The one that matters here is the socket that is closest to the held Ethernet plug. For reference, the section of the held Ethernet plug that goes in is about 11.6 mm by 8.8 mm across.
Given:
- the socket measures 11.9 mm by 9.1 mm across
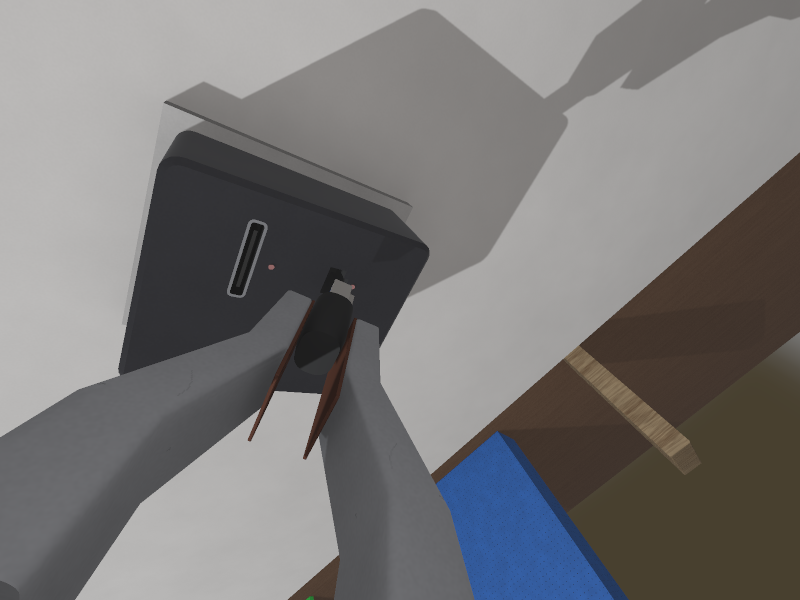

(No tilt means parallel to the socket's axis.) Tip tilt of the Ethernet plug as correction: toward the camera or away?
As correction, the tip should be tilted 15° toward the camera.

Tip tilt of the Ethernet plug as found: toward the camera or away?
As found, the tip is tilted 15° away from the camera.

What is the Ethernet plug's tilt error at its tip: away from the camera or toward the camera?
The tip is off by 15° away from the camera.

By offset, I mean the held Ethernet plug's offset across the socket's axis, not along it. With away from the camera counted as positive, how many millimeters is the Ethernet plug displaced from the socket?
-1.5 mm

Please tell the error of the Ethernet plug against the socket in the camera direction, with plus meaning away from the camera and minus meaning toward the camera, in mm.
-1.5 mm

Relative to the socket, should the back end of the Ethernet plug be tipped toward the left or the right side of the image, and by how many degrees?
Toward the right side, 18 degrees

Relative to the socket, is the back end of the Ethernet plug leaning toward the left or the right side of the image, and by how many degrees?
Toward the left side, 18 degrees

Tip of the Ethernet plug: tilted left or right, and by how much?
Right by 18°
